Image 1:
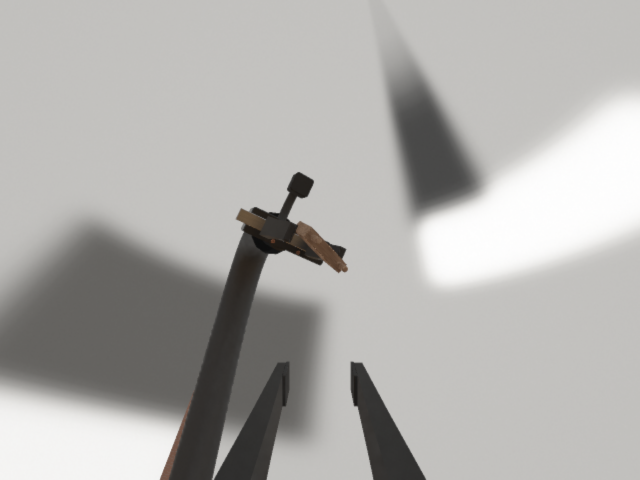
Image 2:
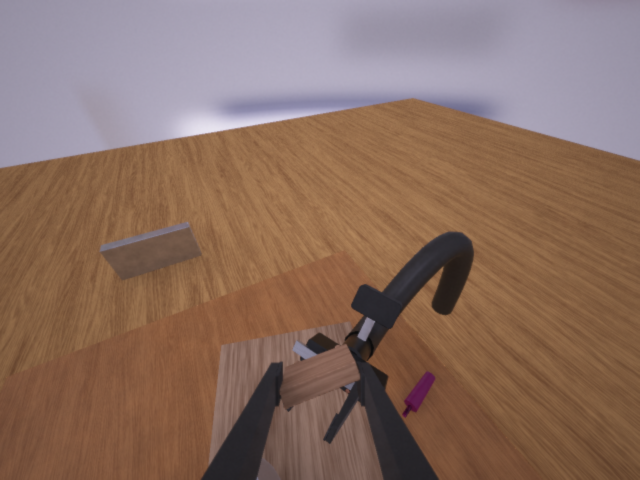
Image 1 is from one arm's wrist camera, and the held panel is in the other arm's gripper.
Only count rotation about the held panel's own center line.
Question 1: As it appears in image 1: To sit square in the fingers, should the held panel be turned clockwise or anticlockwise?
anticlockwise

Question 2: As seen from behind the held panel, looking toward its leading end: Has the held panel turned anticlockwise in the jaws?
yes

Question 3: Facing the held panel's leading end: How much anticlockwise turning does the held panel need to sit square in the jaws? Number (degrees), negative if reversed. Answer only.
20
